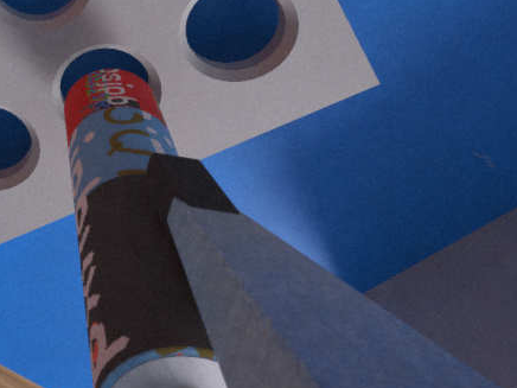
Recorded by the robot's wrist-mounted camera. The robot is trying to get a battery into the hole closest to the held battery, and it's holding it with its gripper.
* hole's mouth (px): x=106, y=93
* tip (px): x=110, y=109
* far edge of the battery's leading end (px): x=119, y=147
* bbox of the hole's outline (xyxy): [60, 52, 152, 132]
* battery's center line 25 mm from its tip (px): x=127, y=178
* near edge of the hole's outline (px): x=96, y=52
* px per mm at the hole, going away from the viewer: 3.7
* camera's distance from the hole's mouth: 15.4 cm
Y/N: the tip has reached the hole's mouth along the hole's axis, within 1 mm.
no
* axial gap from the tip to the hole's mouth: 0.73 cm
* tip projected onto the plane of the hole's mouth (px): x=106, y=93
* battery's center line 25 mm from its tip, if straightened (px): x=127, y=178
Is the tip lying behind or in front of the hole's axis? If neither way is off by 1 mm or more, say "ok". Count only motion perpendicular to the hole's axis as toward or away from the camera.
ok
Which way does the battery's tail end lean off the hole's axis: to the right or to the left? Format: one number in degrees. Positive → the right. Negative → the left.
0
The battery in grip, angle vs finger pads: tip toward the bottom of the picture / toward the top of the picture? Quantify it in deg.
up, 5°
